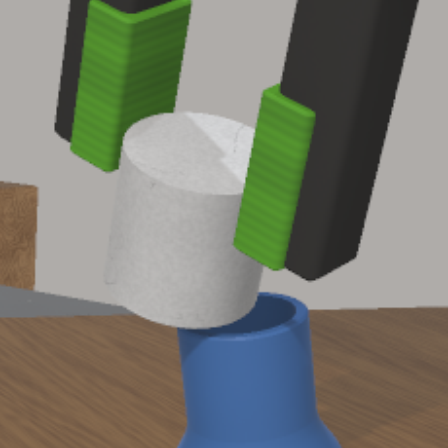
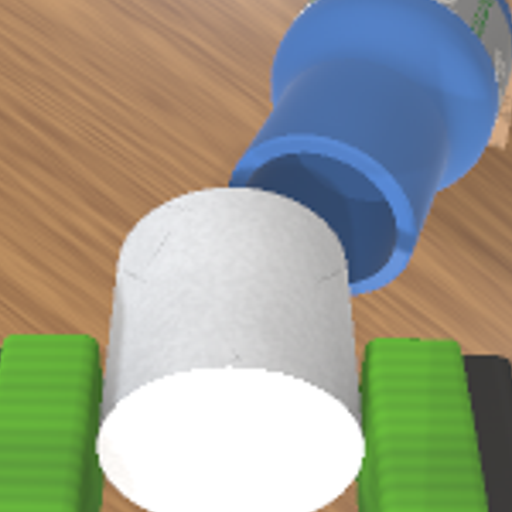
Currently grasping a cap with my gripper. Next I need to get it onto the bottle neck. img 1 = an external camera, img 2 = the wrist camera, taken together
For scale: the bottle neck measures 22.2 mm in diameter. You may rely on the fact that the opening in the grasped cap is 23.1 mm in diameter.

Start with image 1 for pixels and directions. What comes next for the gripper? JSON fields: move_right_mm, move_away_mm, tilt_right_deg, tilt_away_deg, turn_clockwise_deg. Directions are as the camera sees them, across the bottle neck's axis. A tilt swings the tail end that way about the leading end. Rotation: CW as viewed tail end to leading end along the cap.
{"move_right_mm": 9.7, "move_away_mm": -1.0, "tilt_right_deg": -14, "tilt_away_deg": 15, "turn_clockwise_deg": 0}
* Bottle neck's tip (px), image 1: (242, 314)
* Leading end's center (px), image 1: (180, 283)
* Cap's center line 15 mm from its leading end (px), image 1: (194, 207)
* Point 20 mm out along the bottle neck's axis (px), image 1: (230, 199)
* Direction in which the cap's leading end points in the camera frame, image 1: [-0.14, 0.84, 0.53]
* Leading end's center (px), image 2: (232, 275)
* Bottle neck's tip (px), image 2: (318, 221)
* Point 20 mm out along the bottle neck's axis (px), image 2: (258, 339)
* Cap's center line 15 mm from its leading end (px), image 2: (231, 375)
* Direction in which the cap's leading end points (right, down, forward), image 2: [0.03, -0.78, 0.63]
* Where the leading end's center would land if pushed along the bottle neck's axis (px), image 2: (250, 243)
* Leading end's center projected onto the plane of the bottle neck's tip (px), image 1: (184, 317)
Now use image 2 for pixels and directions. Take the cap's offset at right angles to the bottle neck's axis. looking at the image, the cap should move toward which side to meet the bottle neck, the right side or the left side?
the right side
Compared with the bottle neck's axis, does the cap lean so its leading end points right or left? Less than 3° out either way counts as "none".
Left
